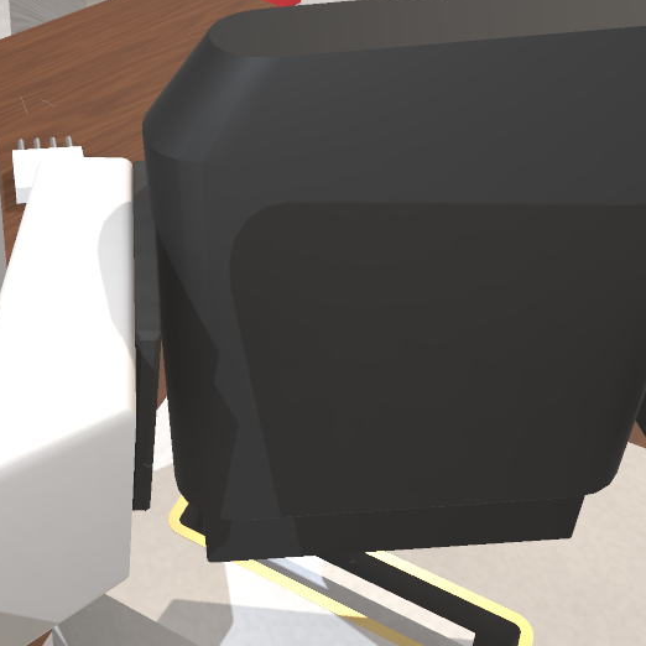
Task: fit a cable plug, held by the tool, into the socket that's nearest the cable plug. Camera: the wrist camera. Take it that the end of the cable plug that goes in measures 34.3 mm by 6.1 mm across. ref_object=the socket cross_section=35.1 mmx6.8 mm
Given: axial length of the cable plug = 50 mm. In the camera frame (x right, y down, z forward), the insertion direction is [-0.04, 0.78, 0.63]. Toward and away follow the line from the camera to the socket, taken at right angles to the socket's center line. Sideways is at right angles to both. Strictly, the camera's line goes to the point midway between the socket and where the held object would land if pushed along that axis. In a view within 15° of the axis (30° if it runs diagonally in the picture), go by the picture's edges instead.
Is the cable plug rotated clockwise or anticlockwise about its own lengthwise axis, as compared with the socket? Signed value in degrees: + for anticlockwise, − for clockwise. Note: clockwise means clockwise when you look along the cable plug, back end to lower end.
30
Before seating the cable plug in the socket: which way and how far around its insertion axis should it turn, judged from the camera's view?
clockwise 30°
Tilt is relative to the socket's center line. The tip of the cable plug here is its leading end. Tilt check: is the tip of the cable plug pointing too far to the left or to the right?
right
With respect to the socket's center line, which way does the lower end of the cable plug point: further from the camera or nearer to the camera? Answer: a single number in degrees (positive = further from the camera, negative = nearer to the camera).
-1
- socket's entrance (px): (341, 572)
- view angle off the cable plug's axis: 39°
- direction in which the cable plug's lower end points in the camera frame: [0.08, 0.82, 0.57]
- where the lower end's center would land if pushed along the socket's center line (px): (363, 572)
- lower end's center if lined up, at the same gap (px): (357, 524)
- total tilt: 8°
